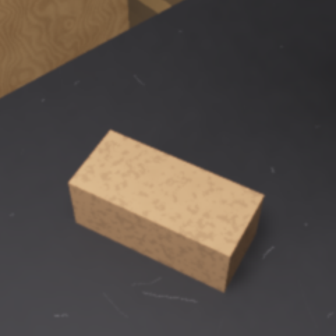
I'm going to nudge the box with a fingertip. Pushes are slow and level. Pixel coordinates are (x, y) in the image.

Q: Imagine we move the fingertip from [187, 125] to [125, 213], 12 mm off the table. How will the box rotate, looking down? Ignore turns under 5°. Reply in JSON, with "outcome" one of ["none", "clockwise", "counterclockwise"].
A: {"outcome": "counterclockwise"}
